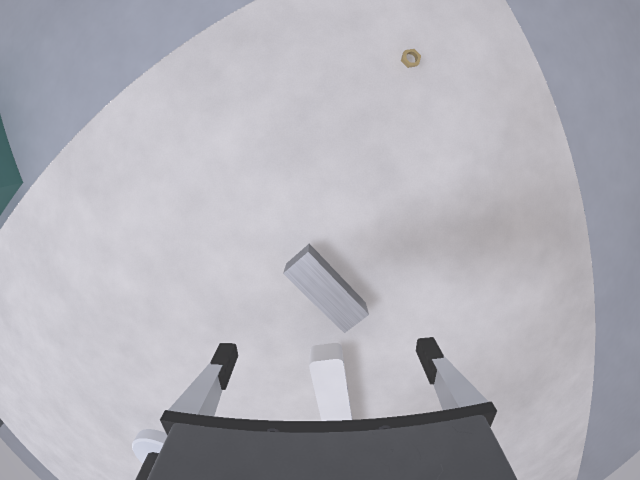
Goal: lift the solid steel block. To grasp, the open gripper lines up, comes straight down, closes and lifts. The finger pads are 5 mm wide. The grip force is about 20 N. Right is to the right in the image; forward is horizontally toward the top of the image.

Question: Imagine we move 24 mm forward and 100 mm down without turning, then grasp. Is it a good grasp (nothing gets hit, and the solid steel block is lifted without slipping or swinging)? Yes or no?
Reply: No

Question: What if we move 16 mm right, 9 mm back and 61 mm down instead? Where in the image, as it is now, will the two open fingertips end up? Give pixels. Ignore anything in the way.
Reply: (284, 308) and (413, 303)

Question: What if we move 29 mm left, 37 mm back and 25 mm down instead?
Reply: (210, 371) and (349, 373)

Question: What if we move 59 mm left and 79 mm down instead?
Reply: (187, 282) and (301, 281)

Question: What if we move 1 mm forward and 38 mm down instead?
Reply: (252, 311) and (399, 306)
